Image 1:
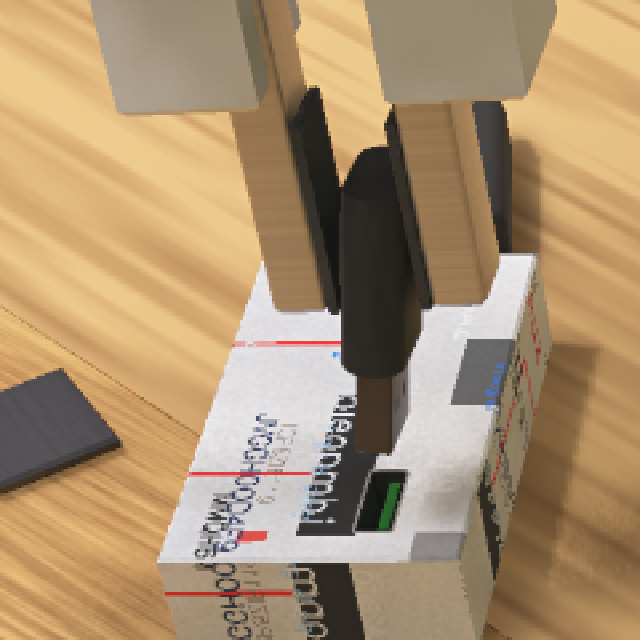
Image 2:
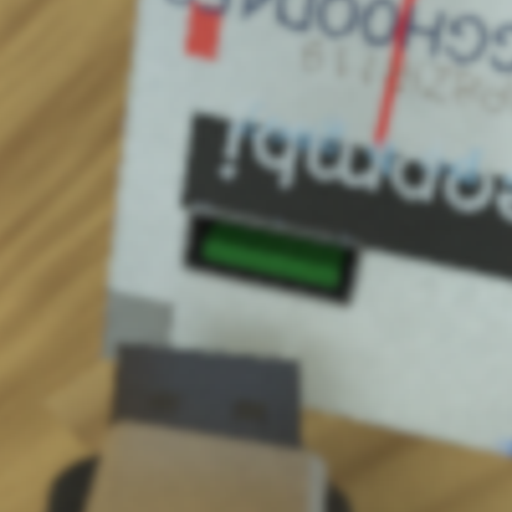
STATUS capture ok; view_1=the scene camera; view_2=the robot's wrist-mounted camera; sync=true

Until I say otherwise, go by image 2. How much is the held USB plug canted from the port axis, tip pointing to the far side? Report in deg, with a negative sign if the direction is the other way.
-4
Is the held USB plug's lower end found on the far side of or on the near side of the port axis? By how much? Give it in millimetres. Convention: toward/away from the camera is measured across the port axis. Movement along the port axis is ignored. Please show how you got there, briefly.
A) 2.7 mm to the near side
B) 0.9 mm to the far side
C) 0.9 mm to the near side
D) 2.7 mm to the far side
Image 2: tip at [205, 373], port at [270, 257]
Image 1: tip at [382, 434], port at [381, 501]
Let g be the gap along the axis, d the offset away from image 2's camera, and s the offset to the right in image 2
s ≈ -1.0 mm
In image 2 it looks 8.6 mm out along the axis: 0.5 g + 0.87 d + 0.01 s = 8.6
In image 1 it looks 8.4 mm out along the axis: 0.78 g - 0.3 d + 0.55 s = 8.4
Solving: g = 12.5 mm, d = 2.7 mm
=> D
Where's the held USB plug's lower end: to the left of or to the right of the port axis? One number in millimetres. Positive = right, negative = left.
-1.0
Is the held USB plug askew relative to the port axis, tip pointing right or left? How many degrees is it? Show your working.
Tip at [205, 373]
10 mm back along its center line: [201, 480]
If it were straight, that would be at [168, 460]
The difference has a component of 38.3 px right
At about 16.49 px/mm, that's 38.3 / 16.49 = 2.3 mm
Its tail end leans asin(2.3 / 10) = 13° that way, so its tip points left
=> 13 degrees left
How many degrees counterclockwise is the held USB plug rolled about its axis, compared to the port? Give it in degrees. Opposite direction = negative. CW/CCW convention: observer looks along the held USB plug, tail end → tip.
0
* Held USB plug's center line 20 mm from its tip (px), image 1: [382, 292]
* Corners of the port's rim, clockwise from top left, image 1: [371, 471], [407, 471], [391, 531], [354, 531]
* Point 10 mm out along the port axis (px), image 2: [241, 327]
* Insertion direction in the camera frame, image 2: [0.25, -0.54, 0.80]
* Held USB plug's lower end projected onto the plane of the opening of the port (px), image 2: [244, 282]
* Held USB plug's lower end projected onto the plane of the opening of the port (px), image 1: [398, 508]
